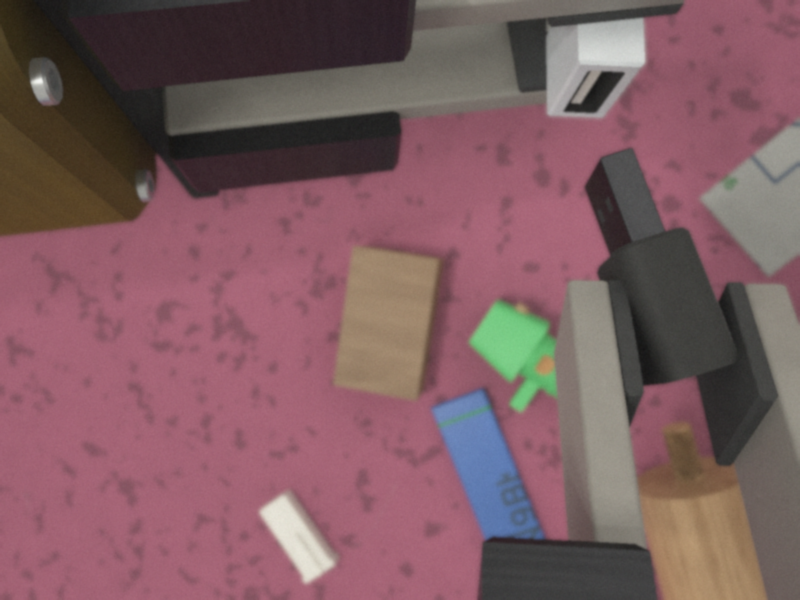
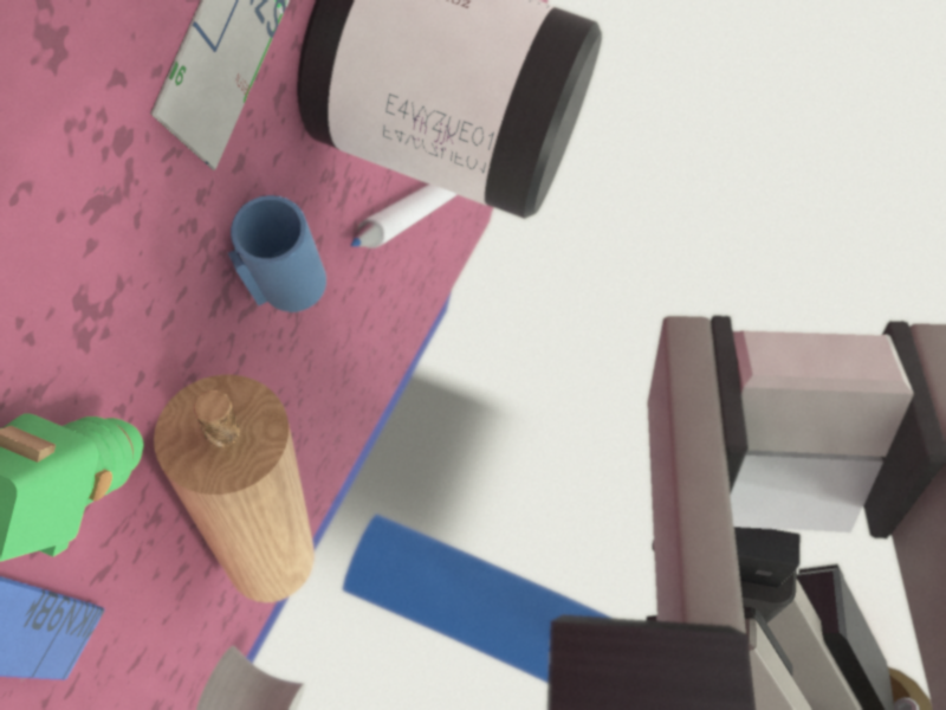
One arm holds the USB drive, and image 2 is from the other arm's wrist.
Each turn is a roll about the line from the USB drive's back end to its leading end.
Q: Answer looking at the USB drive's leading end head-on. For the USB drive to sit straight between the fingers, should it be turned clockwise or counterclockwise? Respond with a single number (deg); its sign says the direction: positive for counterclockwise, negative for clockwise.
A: -0.2
